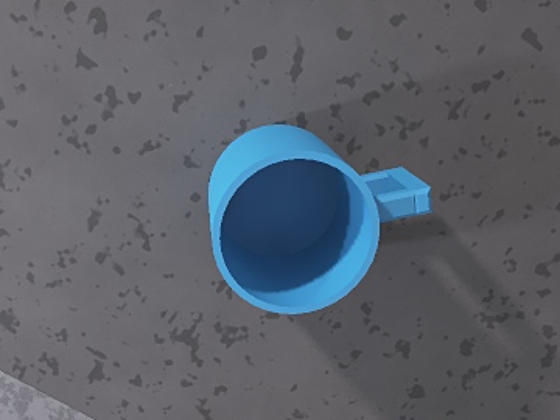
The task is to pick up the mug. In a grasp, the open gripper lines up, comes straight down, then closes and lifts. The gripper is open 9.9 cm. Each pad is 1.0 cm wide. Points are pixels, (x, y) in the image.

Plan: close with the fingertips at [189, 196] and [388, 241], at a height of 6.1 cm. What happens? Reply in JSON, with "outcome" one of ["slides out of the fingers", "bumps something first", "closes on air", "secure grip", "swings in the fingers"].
{"outcome": "secure grip"}
